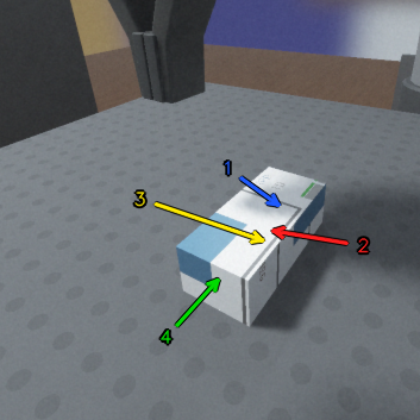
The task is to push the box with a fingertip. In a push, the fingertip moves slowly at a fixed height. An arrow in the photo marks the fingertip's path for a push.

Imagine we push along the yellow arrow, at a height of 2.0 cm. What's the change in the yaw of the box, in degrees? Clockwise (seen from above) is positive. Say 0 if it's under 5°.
-33
